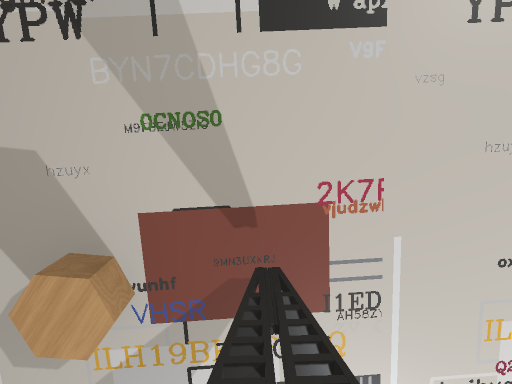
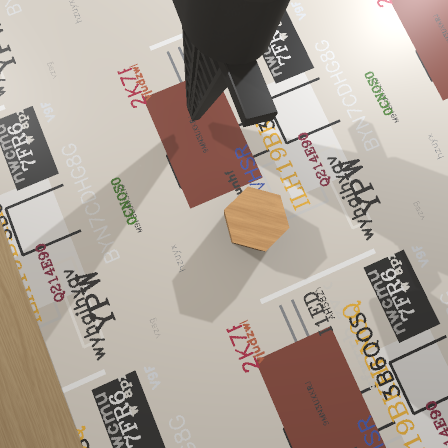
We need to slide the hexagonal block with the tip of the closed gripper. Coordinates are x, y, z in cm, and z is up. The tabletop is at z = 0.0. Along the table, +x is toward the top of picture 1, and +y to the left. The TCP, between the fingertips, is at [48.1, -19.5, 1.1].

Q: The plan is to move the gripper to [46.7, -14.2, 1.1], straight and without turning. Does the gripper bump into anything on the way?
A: No

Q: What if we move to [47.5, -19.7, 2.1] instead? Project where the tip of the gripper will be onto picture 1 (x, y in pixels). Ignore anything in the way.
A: [274, 295]
